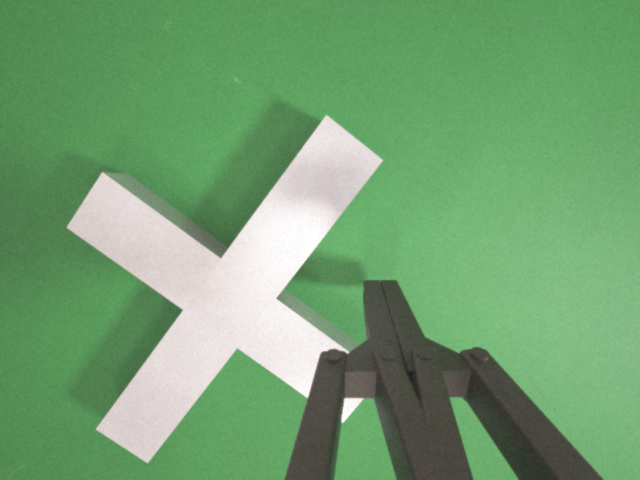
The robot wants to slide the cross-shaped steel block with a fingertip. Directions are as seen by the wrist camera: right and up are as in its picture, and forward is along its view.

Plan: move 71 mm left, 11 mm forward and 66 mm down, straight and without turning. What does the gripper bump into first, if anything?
The cross-shaped steel block

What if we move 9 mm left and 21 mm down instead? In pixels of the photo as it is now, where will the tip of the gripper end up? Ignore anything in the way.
(358, 342)

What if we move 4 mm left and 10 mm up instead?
(370, 266)
